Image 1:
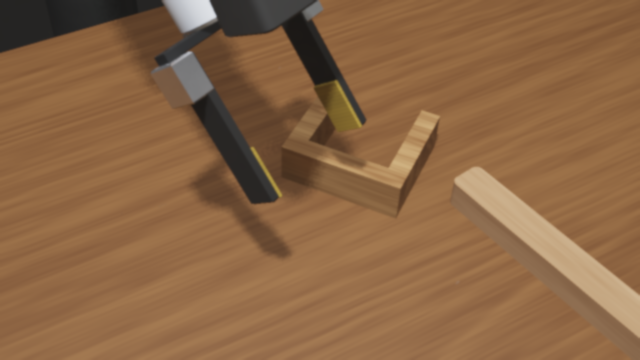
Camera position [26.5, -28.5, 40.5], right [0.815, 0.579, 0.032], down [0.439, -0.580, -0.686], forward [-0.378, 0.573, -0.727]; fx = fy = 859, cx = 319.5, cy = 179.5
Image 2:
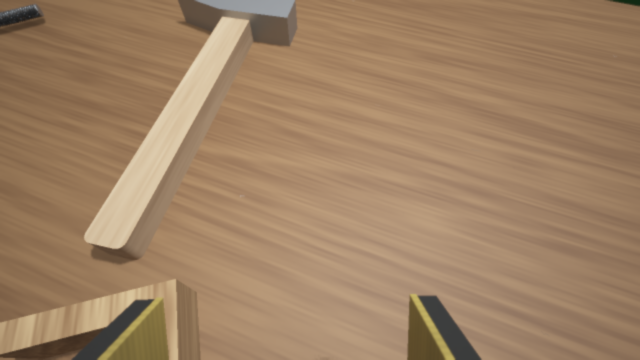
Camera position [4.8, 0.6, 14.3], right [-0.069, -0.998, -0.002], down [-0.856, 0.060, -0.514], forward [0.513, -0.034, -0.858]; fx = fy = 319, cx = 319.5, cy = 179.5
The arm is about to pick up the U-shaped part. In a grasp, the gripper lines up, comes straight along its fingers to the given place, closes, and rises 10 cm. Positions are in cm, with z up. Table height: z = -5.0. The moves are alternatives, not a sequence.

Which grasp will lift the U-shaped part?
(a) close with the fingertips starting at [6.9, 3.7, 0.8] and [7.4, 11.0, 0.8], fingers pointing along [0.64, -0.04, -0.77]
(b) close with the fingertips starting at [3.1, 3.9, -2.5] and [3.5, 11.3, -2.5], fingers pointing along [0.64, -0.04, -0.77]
(b)
